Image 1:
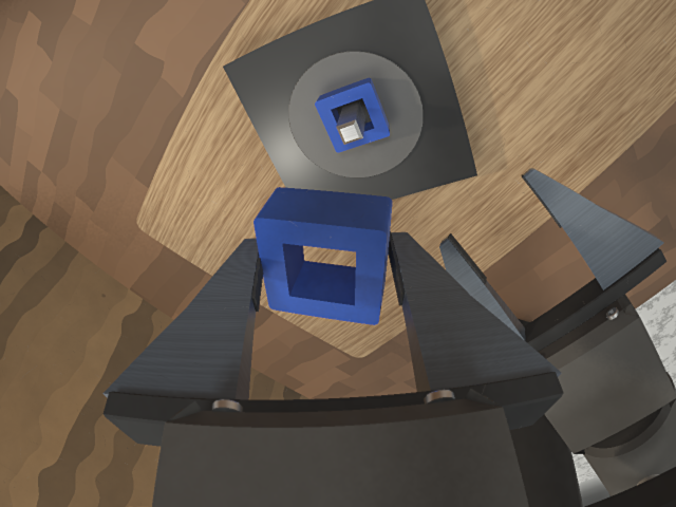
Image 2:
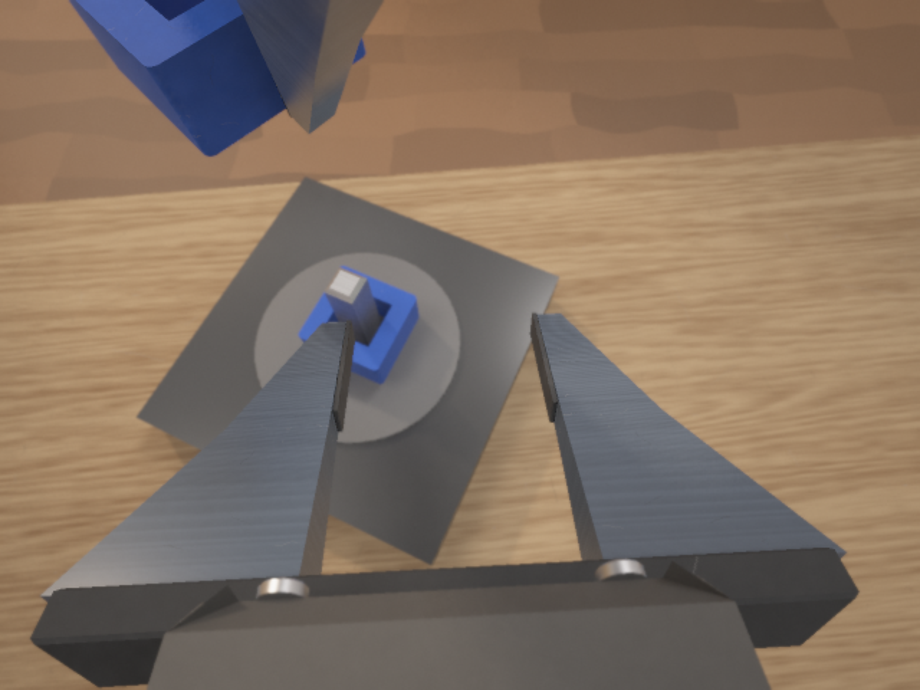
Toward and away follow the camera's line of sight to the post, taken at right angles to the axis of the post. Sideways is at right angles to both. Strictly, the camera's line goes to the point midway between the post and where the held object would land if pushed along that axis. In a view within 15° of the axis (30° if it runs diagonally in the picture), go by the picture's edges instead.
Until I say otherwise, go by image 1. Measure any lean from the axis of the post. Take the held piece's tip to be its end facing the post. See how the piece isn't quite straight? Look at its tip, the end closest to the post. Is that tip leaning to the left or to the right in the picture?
Right
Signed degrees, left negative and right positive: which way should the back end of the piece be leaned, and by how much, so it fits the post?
+5.7°
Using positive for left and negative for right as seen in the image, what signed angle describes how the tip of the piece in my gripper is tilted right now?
-5.7°
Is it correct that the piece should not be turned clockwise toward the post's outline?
Yes
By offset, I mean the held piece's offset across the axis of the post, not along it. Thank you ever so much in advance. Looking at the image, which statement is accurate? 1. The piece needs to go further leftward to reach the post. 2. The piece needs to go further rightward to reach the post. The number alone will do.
1
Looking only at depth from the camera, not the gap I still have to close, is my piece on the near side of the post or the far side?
It's on the far side.
